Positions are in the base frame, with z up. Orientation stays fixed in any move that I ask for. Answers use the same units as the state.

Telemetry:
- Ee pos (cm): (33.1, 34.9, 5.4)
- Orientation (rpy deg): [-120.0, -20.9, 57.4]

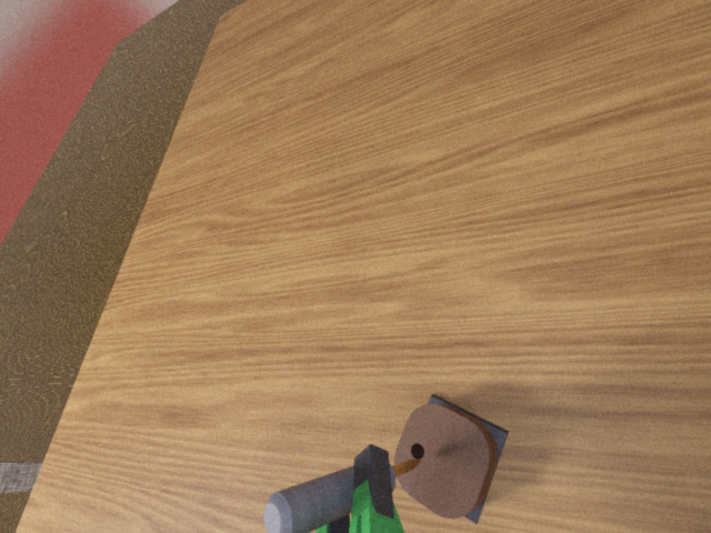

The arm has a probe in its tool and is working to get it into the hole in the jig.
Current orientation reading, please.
[-120.0, -20.9, 57.4]

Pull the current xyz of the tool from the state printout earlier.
(33.1, 34.9, 5.4)
